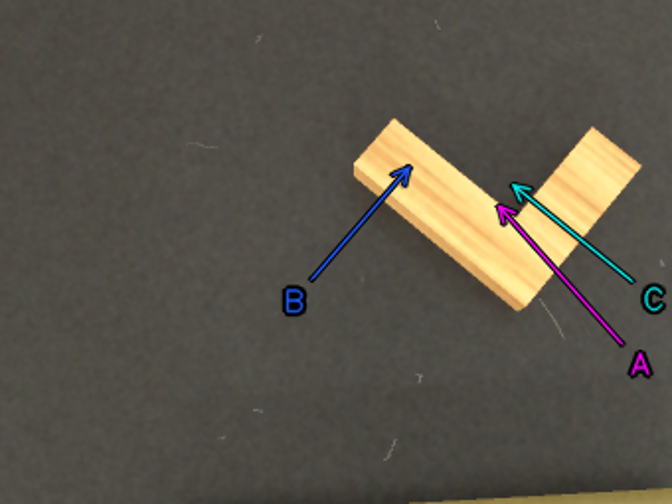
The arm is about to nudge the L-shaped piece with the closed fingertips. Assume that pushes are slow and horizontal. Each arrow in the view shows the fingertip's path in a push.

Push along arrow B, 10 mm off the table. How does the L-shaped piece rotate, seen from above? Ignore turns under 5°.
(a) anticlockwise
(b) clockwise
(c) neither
b
